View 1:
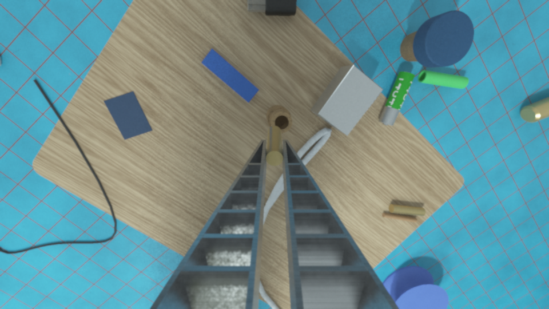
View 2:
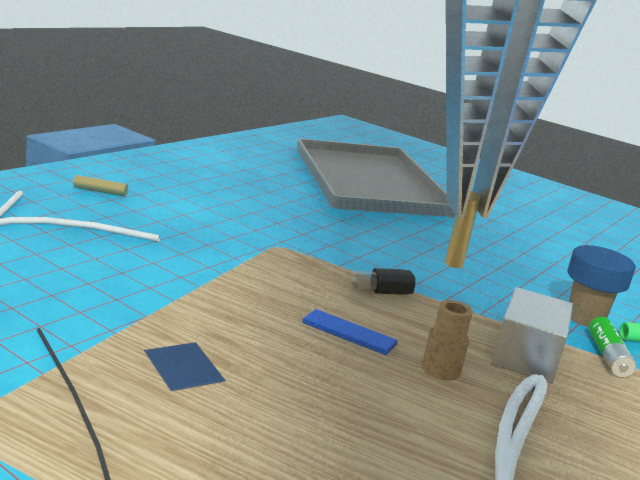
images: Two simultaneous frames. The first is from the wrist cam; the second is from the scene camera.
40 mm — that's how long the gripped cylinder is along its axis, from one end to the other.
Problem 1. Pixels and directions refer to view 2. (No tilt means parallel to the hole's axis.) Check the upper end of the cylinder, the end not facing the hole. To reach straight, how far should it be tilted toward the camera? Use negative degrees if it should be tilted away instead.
-11°
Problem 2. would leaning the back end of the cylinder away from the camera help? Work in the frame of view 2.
yes
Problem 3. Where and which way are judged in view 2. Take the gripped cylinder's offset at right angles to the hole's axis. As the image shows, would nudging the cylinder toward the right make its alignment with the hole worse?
No
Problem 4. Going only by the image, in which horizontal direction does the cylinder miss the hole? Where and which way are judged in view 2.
Leftward
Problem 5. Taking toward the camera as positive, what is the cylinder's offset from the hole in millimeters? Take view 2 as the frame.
6.0 mm
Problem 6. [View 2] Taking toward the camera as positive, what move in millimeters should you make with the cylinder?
-6.0 mm
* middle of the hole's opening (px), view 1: (281, 122)
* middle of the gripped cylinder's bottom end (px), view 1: (274, 132)
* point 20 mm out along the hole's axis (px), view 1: (284, 126)
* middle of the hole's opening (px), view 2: (456, 308)
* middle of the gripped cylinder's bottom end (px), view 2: (454, 262)
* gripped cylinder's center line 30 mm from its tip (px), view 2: (466, 212)
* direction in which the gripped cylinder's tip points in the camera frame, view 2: [-0.11, 0.83, 0.55]
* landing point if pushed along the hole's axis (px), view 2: (443, 309)
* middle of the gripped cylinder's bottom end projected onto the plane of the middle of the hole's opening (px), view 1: (271, 125)
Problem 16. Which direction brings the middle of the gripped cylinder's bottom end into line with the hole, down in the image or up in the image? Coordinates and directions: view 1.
up
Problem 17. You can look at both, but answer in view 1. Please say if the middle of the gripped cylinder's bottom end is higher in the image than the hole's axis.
no
